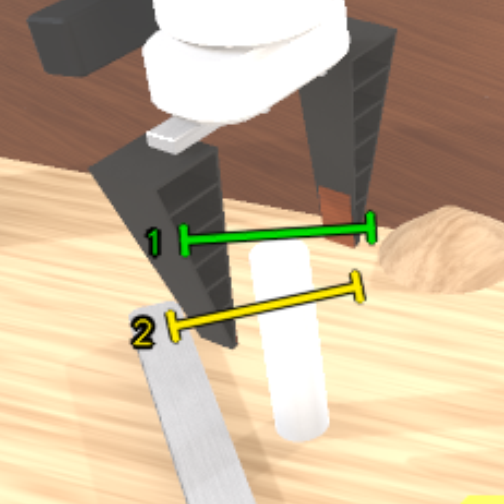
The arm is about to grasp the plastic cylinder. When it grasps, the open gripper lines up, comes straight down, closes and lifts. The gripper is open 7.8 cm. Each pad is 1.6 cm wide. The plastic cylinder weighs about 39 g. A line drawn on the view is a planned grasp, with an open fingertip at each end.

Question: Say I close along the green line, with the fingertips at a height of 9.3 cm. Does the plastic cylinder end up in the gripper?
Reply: No
